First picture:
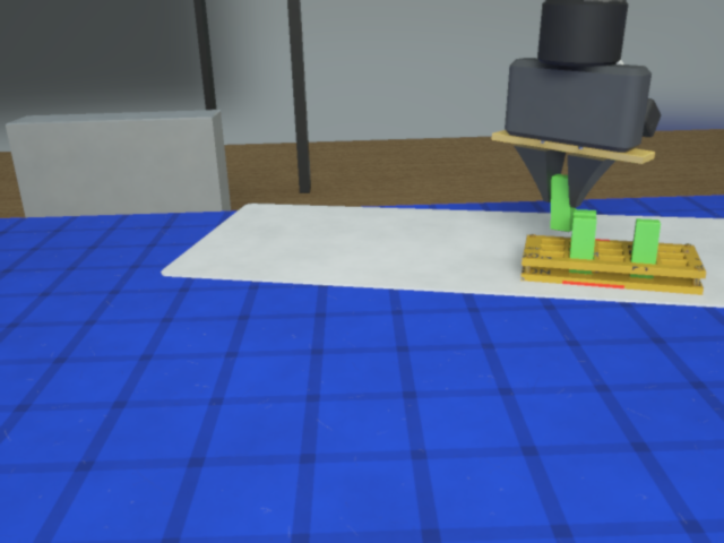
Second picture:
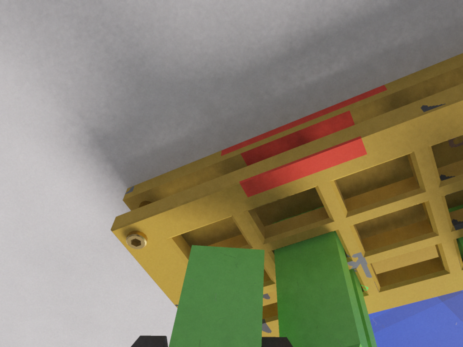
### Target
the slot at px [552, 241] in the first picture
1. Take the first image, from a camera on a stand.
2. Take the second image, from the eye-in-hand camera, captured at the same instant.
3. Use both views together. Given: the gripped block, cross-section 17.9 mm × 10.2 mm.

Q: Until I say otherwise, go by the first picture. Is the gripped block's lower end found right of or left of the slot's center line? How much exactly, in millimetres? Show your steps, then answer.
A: Tip at (562, 229), slot at (552, 241)
Gap along the axis ≈ 10.9 mm
Pushed straight in, it lands at (561, 241)
Its miss has a component of 8.7 px right
Scale that way ≈ 1.18 px/mm
Offset = 8.7 / 1.18 = 7.4 mm
Final answer: 7.4 mm right

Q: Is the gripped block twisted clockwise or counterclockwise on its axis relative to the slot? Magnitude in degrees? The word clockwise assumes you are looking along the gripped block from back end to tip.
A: 27° clockwise

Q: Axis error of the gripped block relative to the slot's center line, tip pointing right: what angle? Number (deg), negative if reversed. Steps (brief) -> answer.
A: Tip at (562, 229)
30 mm back along its center line: (563, 196)
If it were straight, that would be at (565, 196)
The difference has a component of 1.7 px left
At about 1.21 px/mm, that's 1.7 / 1.21 = 1.4 mm
Its back end leans asin(1.4 / 30) = 3° that way, so its tip points right
Final answer: 3

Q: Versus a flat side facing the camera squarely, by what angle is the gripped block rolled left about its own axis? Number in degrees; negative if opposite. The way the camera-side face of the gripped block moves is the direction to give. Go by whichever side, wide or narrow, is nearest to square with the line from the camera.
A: 27
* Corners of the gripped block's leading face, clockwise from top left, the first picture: (551, 229), (556, 226), (573, 229), (568, 232)
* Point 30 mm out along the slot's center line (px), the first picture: (555, 208)
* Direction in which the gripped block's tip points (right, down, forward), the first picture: [0.07, 0.93, 0.35]
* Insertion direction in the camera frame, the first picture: [0.03, 0.93, 0.37]
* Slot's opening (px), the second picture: (209, 243)
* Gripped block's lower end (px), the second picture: (228, 259)
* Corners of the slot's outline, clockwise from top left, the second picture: (170, 240), (230, 218), (248, 246), (190, 265)
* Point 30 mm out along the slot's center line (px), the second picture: (198, 337)
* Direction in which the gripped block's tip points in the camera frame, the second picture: [0.09, -0.57, 0.82]
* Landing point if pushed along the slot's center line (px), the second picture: (230, 230)

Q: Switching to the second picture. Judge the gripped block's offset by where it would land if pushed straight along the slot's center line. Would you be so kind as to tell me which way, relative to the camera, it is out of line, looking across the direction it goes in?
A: Toward the camera

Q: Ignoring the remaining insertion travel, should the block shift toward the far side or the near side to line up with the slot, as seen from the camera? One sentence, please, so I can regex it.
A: It should shift toward the far side.
